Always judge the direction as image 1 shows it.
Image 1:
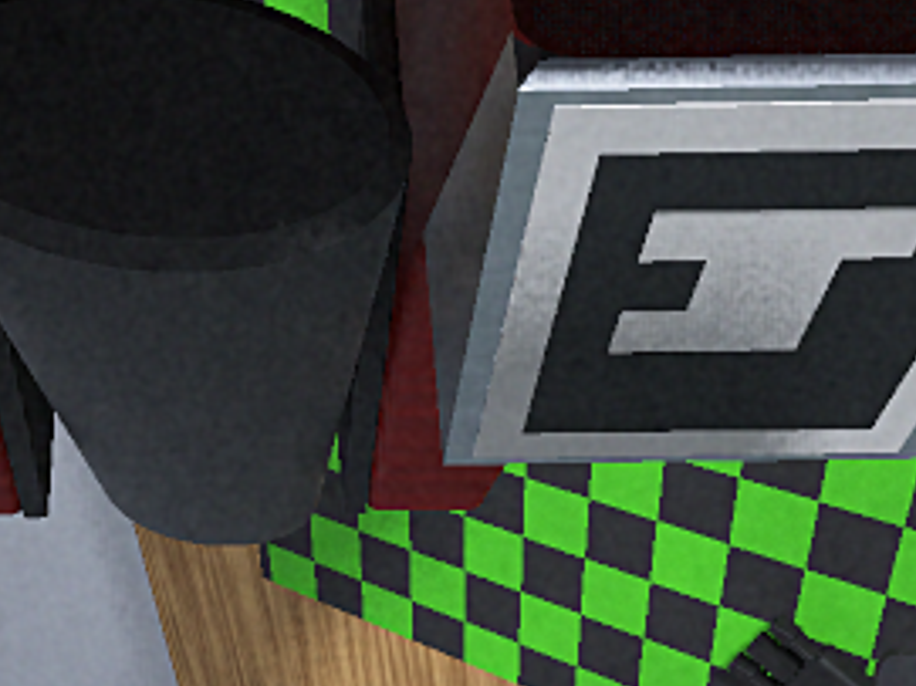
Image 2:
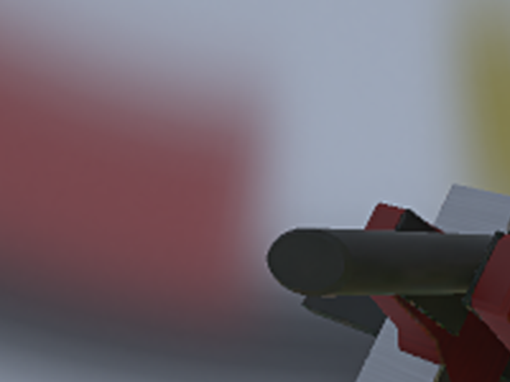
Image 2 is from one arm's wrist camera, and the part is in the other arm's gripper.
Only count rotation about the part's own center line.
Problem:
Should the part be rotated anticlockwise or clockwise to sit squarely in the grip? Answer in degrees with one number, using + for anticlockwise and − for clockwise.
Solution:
8
